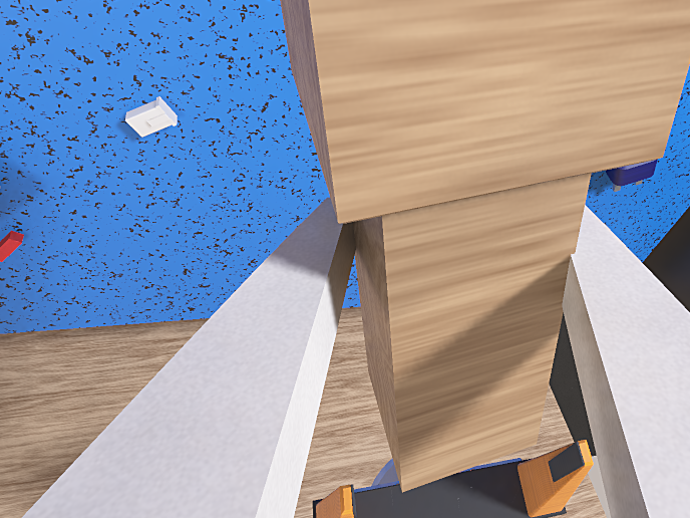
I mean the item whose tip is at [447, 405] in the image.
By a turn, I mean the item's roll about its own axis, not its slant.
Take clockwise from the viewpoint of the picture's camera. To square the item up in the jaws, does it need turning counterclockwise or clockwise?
clockwise

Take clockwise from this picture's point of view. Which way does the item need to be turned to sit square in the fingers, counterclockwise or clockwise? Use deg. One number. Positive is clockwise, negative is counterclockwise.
20

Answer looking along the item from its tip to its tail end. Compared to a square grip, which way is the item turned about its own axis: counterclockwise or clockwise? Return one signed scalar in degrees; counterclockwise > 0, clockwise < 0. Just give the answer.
-20
